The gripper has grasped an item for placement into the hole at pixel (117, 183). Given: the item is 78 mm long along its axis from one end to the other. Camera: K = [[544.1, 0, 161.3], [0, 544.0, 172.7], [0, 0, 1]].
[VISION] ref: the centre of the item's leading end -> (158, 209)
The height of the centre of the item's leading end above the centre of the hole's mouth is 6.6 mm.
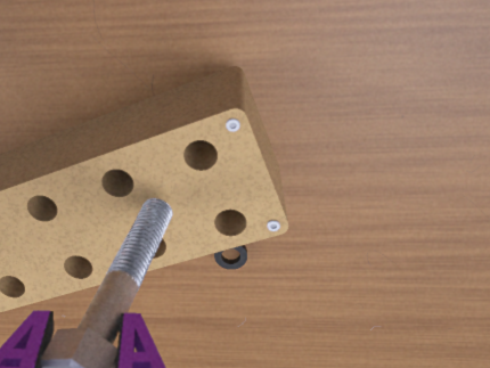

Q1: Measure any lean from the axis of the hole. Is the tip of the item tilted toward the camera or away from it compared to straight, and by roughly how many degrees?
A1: Toward the camera, 9°
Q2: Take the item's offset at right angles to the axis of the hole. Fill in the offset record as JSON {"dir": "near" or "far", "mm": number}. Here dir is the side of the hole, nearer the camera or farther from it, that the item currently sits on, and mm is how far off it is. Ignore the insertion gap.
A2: {"dir": "far", "mm": 2.1}
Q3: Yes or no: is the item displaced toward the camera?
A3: No
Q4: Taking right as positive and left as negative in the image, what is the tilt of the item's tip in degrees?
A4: 9°
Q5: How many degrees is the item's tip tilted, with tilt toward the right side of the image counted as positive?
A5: 9°
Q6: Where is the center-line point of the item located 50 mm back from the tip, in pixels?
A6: (109, 308)
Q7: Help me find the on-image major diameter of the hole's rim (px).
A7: 33 px
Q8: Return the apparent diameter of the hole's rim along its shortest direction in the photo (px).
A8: 28 px
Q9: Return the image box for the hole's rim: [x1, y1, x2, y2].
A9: [101, 169, 133, 197]
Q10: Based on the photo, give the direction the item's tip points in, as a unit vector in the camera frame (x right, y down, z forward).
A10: [0.30, -0.56, 0.77]
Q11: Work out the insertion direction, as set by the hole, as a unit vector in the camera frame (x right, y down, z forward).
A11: [0.11, -0.48, 0.87]
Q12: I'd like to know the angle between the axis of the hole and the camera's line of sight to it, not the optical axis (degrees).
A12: 32 deg
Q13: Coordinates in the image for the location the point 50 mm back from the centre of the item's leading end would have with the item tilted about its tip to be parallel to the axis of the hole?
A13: (138, 299)
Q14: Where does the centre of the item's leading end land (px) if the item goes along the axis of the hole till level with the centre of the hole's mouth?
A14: (160, 200)
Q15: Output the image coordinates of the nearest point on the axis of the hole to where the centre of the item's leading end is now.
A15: (114, 192)
